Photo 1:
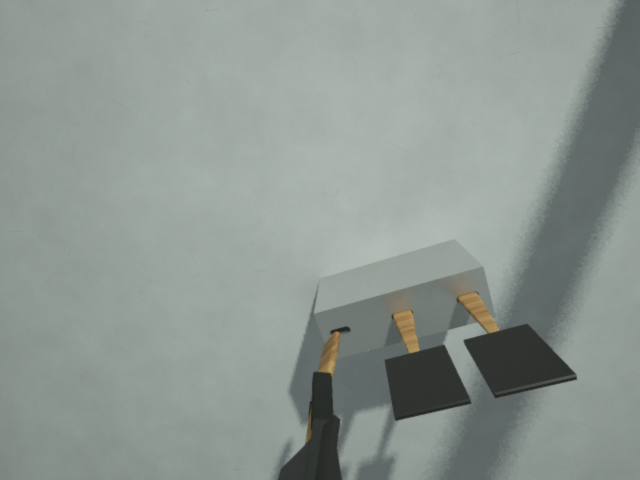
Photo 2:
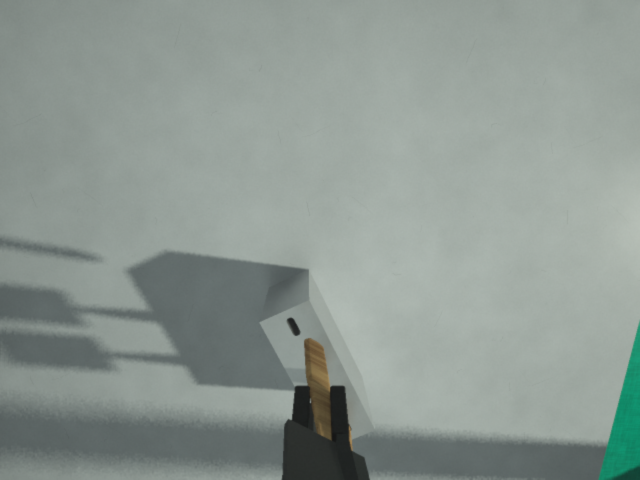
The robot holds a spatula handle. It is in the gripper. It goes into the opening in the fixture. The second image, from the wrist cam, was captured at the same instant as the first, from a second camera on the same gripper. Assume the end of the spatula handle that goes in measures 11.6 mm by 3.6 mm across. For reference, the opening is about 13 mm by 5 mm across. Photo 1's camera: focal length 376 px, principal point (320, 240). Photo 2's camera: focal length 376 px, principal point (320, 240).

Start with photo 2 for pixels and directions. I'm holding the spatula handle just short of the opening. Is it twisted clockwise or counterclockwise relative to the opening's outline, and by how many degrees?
Counterclockwise, 33.5 degrees.
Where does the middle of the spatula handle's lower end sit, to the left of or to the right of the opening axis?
right
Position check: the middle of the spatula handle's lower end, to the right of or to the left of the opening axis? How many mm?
11.6 mm right
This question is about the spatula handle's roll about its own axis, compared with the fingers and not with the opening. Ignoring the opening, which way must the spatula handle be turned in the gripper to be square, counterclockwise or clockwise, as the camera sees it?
It must be turned counterclockwise in the gripper.
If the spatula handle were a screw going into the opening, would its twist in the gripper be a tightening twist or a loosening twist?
It would be a tightening twist of 31.4 degrees.
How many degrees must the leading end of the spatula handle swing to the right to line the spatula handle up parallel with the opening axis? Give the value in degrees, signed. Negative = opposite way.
1.8
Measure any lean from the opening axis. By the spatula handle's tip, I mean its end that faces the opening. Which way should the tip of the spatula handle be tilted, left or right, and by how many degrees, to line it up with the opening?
Right, 1.8 degrees
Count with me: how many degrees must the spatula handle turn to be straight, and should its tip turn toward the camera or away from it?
4.3 degrees, toward the camera.
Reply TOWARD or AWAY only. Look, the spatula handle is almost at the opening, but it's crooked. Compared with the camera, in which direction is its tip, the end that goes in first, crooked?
AWAY
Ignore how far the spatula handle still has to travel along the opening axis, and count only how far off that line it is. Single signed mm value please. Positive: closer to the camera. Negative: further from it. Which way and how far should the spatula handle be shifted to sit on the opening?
-5.2
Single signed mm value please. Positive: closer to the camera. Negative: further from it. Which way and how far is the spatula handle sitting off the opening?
5.2
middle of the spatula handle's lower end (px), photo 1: (333, 336)
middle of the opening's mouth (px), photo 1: (340, 331)
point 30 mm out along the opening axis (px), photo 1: (339, 359)
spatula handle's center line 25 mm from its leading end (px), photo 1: (327, 361)
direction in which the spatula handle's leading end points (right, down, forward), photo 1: [0.14, -0.22, 0.97]
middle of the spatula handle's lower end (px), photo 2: (313, 341)
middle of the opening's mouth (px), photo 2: (293, 326)
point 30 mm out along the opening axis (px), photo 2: (291, 352)
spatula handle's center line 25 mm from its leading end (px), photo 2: (316, 364)
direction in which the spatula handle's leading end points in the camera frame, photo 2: [-0.07, -0.16, 0.98]
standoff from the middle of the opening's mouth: 27.5 mm
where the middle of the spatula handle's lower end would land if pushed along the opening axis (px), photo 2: (312, 319)
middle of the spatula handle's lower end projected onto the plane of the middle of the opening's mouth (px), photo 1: (334, 313)
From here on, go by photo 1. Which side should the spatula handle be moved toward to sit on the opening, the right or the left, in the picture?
right
